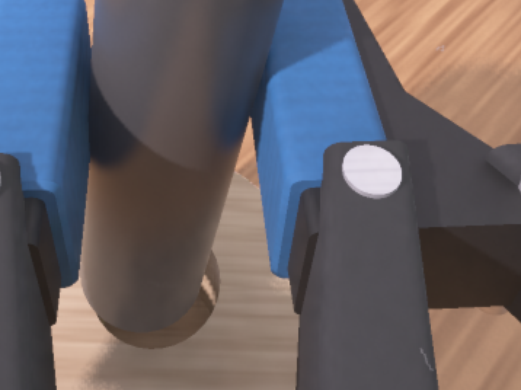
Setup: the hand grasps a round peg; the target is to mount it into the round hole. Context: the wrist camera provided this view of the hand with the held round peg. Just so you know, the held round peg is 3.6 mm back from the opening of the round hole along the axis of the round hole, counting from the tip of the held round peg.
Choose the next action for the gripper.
Tilt the round peg's upper end 7 degrees to the left, pivoting on its lower end. Move the round peg 2 mm to the right. Then push it straight in.
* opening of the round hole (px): [155, 279]
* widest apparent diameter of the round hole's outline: 133 px
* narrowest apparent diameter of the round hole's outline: 126 px
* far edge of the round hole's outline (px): [150, 219]
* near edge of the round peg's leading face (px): [145, 328]
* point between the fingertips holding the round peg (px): [171, 45]
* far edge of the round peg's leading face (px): [138, 220]
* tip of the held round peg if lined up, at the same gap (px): [154, 267]
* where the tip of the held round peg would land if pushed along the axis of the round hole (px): [142, 282]
